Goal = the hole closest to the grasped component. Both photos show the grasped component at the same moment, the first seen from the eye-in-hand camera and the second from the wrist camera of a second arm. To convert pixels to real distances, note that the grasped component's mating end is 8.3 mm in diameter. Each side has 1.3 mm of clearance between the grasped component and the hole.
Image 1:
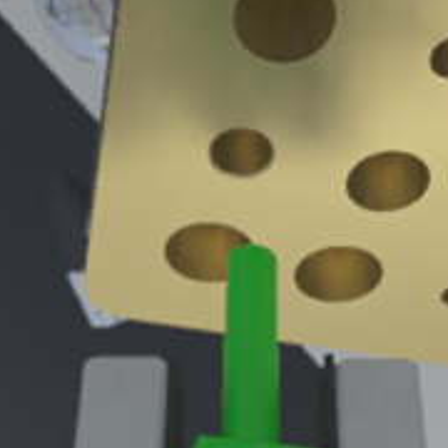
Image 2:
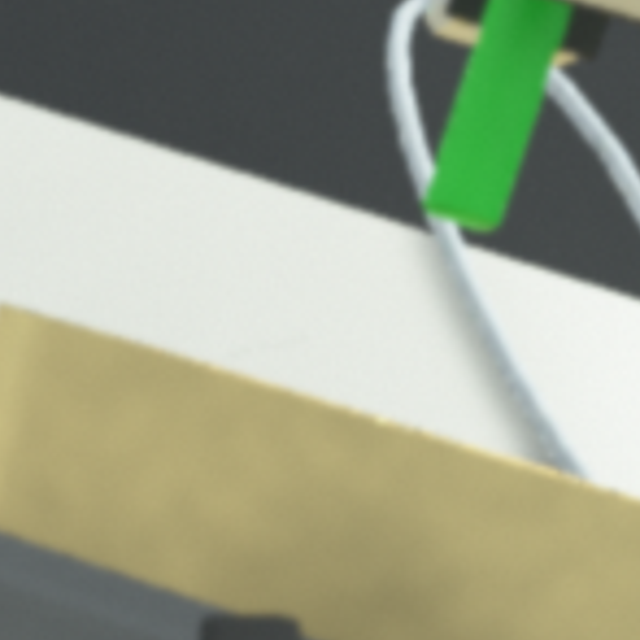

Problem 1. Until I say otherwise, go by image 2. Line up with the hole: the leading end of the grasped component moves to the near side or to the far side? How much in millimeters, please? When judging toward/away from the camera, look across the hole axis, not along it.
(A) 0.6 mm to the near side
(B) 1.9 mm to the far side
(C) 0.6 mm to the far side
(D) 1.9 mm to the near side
D
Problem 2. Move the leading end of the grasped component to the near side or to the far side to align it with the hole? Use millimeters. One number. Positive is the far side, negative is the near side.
-1.9
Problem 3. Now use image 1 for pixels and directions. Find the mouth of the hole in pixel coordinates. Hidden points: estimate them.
[241, 154]
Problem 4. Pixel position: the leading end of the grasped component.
[251, 257]
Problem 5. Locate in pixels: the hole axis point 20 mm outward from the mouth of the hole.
[240, 243]
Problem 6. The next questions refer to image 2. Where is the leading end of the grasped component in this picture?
[457, 221]
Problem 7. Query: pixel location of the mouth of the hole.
[392, 423]
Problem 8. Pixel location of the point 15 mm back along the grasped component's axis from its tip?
[503, 86]
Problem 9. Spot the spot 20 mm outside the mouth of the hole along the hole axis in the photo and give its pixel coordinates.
[451, 245]
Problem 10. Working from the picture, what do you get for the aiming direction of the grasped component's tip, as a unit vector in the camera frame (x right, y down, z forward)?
[-0.30, 0.95, 0.10]
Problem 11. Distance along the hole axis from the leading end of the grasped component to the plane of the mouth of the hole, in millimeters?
22.9 mm
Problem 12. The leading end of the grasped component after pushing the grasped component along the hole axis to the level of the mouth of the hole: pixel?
[390, 422]
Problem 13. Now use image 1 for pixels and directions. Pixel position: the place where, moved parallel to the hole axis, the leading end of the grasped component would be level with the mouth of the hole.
[252, 155]
